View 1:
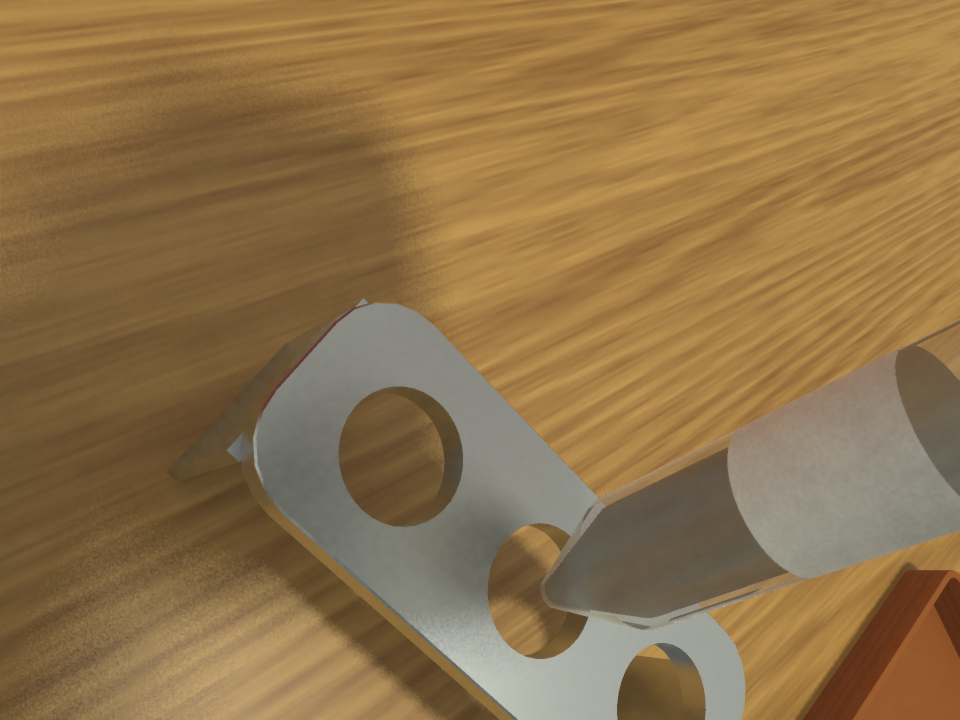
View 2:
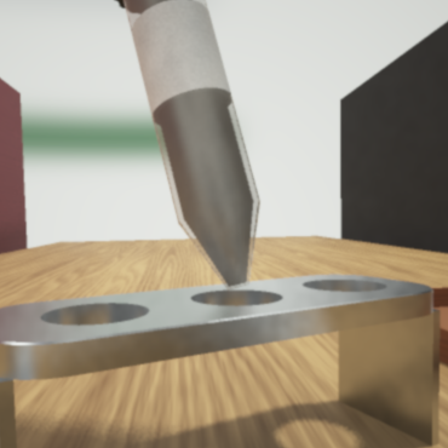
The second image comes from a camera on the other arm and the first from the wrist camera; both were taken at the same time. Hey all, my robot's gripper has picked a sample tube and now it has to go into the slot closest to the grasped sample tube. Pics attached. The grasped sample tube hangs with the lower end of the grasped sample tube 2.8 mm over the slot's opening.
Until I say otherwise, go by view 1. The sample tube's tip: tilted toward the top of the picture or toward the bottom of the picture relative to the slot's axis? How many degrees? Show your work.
Tip at (552, 592)
50 mm back along its center line: (759, 507)
If it were straight, that would be at (761, 602)
The difference has a component of 95.7 px toward the top of the picture
At about 6.77 px/mm, that's 95.7 / 6.77 = 14.1 mm
Its back end leans asin(14.1 / 50) = 16° that way, so its tip points toward the bottom of the picture
So: 16 deg down
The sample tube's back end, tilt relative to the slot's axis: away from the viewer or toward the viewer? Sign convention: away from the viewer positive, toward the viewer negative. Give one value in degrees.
+4
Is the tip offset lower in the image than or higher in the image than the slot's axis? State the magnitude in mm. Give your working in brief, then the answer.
Tip at (552, 592), slot at (542, 589)
Gap along the axis ≈ 2.8 mm
Pushed straight in, it lands at (543, 592)
Its miss has a component of 2.3 px toward the bottom of the picture
Scale that way ≈ 5.25 px/mm
Offset = 2.3 / 5.25 = 0.4 mm
So: 0.4 mm lower
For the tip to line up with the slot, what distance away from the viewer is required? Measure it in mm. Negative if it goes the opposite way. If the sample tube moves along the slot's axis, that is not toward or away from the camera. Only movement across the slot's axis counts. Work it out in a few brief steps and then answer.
View 1: tip at (552, 592), slot at (542, 589)
View 2: tip at (238, 287), slot at (236, 297)
Let g be the gap along the axis, d the offset away from view 1's camera, and s the offset downward in view 1
s ≈ 0.4 mm
In view 1 it looks 2.0 mm out along the axis: 0.61 g + 0.8 d = 2.0
In view 2 it looks 2.8 mm out along the axis: 0.98 g + 0.16 d - 0.07 s = 2.8
Solving: g = 2.8 mm, d = 0.3 mm
So: -0.3
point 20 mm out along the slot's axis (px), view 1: (610, 592)
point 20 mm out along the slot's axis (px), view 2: (235, 226)
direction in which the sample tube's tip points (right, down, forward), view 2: [0.24, 0.96, -0.13]
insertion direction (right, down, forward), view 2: [0.02, 1.00, 0.06]
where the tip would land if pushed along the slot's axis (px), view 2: (238, 296)
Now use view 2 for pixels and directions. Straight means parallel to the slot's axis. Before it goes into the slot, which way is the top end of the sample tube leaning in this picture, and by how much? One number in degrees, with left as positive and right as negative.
13°
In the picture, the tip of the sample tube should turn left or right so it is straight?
left
